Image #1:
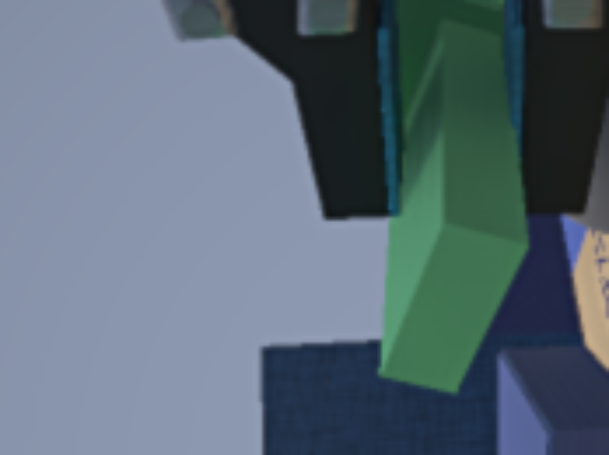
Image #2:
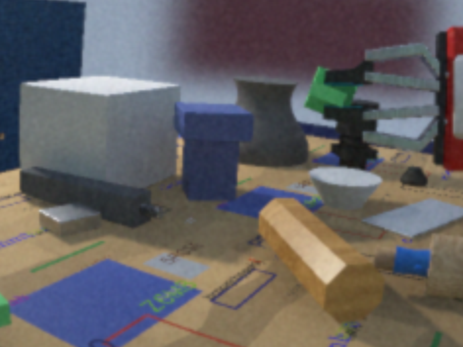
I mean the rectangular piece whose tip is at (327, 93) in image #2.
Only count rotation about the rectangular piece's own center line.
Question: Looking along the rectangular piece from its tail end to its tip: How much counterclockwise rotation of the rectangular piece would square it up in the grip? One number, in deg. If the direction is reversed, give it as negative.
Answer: -20

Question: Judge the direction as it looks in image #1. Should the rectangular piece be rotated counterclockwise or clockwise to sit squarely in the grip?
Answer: counterclockwise

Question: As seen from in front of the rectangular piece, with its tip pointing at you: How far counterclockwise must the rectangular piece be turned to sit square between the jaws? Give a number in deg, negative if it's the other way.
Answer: 20
